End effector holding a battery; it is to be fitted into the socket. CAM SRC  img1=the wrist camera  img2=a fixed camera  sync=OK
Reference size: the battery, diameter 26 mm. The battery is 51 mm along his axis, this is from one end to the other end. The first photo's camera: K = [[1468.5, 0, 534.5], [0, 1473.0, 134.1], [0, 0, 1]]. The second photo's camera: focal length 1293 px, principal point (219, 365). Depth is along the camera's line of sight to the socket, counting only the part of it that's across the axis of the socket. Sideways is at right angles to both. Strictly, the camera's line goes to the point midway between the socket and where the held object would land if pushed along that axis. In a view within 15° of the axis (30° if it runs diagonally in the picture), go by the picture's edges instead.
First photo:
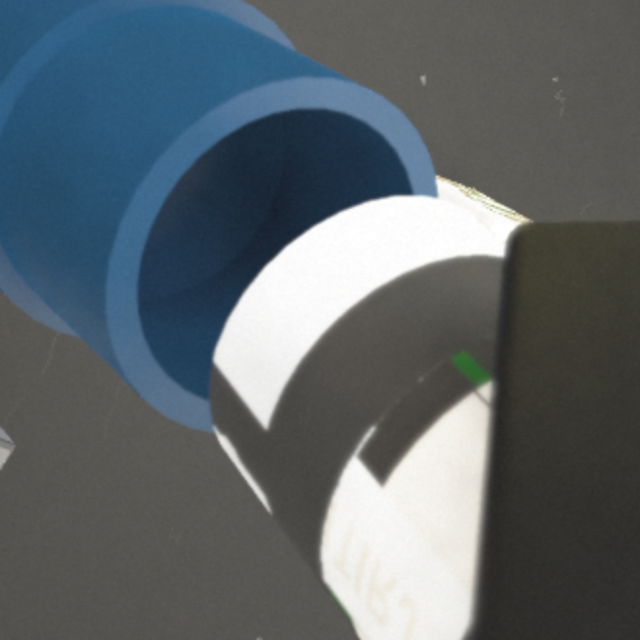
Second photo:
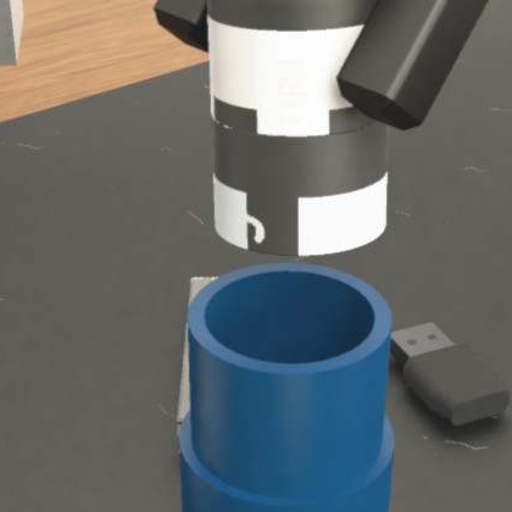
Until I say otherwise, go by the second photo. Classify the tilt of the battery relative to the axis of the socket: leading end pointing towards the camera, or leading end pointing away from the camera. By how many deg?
Towards, 8.0 degrees
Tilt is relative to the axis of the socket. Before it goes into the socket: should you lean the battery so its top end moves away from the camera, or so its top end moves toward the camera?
toward
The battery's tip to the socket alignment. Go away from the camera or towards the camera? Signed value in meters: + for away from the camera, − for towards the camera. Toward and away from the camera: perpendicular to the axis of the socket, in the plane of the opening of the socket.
-0.002
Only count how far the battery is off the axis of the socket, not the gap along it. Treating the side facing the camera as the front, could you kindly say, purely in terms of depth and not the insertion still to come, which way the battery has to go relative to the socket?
Toward the front
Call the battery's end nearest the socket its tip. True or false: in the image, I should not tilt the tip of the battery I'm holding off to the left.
False
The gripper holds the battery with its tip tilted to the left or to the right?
The tip is tilted to the right.
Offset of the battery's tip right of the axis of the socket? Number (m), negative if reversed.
0.001
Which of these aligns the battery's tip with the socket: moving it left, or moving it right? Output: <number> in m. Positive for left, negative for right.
0.001
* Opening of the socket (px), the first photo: (285, 259)
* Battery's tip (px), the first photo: (364, 343)
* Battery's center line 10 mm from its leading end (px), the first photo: (431, 417)
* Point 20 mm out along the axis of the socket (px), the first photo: (421, 357)
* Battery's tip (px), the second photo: (300, 225)
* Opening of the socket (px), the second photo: (289, 314)
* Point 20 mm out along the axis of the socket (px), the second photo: (291, 202)
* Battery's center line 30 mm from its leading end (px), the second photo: (299, 27)
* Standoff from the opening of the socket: 0.015 m
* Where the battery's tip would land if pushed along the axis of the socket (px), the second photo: (297, 309)
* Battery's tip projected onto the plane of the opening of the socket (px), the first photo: (264, 269)
